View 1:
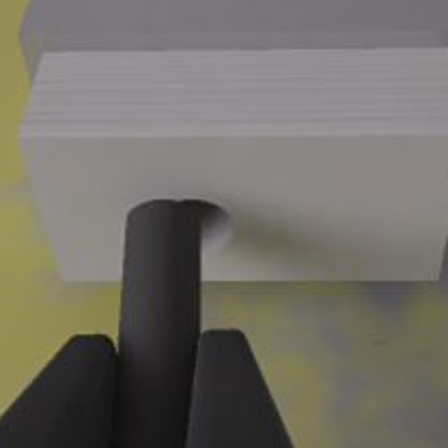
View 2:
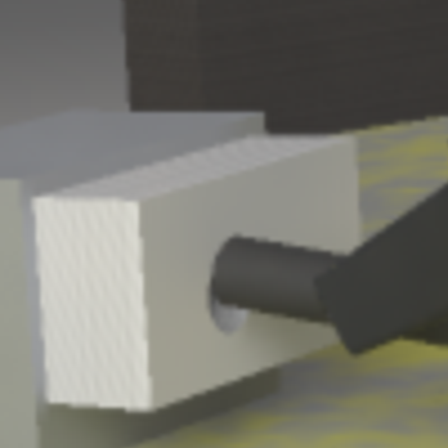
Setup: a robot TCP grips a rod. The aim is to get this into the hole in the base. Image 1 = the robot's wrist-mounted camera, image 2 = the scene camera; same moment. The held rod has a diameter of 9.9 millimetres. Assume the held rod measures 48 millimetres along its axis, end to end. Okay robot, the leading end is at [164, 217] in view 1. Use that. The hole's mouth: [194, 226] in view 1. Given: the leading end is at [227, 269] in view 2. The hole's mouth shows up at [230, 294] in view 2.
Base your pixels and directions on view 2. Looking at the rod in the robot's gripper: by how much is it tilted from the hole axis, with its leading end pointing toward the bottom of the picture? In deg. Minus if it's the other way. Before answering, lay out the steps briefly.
Leading end at [227, 269]
10 mm back along its center line: [290, 281]
If it were straight, that would be at [289, 272]
The difference has a component of 8.5 px toward the bottom of the picture
At about 7.31 px/mm, that's 8.5 / 7.31 = 1.2 mm
Its tail end leans asin(1.2 / 10) = 7° that way, so its leading end points toward the top of the picture
Final answer: -7
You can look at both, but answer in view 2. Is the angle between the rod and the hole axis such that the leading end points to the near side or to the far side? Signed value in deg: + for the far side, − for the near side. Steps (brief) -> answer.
If it were straight, the rod would be seen about 57° from end-on
It's seen about 61° from end-on
Its tail end leans 61 - 57 = 4° to the far side, so its leading end points to the near side
Final answer: -4
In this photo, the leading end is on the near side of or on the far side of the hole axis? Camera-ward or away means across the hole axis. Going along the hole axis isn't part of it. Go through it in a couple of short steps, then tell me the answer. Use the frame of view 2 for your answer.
View 2: leading end at [227, 269], hole at [230, 294]
View 1: leading end at [164, 217], hole at [194, 226]
Let g be the gap along the axis, d the offset away from view 2's camera, and s the offset downward in view 2
s ≈ -3.4 mm
In view 2 it looks -0.6 mm out along the axis: 0.84 g + 0.55 d = -0.6
In view 1 it looks -4.1 mm across the axis (right is positive): 1.0 d - 0.07 s = -4.1
Solving: g = 2.1 mm, d = -4.3 mm
Final answer: Near side
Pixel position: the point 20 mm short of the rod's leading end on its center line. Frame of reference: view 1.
[158, 355]
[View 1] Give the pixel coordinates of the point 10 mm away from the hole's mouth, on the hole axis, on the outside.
[189, 284]
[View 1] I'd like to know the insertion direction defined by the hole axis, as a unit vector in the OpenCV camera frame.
[0.02, -0.73, 0.68]
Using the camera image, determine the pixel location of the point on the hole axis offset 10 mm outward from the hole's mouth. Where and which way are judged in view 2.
[291, 297]
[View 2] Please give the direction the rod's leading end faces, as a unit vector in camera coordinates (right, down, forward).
[-0.78, -0.20, 0.60]
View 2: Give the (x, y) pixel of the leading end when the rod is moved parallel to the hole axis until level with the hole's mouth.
[214, 269]
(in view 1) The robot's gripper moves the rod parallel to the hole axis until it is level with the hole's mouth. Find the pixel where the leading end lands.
[165, 205]
